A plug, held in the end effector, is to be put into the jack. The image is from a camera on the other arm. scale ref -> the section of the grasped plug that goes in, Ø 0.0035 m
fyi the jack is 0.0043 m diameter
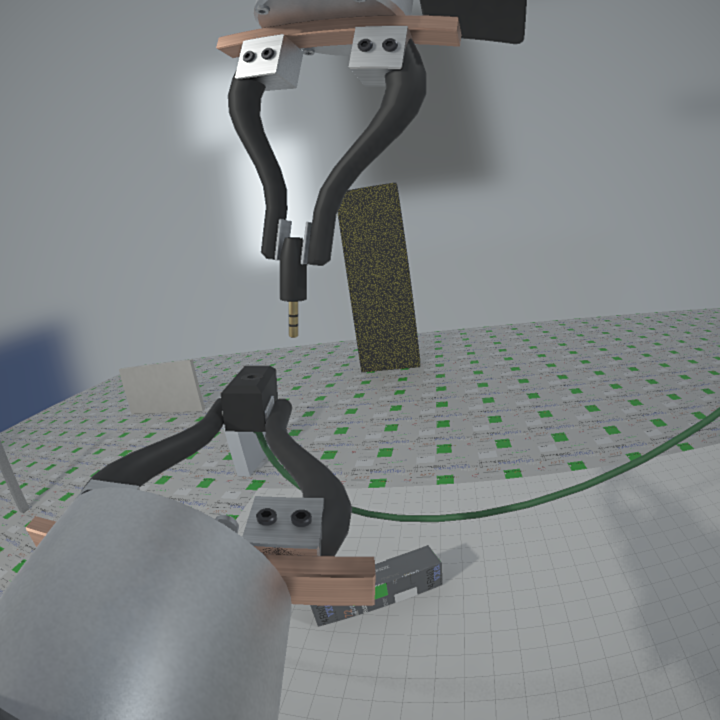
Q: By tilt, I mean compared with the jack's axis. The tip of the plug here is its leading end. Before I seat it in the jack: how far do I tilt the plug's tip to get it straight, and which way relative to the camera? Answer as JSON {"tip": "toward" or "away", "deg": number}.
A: {"tip": "toward", "deg": 7.1}
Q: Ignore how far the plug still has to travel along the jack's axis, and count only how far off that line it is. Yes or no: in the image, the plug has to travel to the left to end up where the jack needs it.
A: Yes
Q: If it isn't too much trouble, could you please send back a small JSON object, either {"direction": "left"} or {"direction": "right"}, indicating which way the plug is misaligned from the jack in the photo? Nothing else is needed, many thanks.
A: {"direction": "right"}
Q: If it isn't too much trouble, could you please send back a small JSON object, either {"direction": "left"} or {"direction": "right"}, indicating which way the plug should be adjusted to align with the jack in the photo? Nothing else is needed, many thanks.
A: {"direction": "left"}
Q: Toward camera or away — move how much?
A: 9.0 mm away from the camera.
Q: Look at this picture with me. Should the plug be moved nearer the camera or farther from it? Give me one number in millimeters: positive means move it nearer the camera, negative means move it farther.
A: -9.0 mm
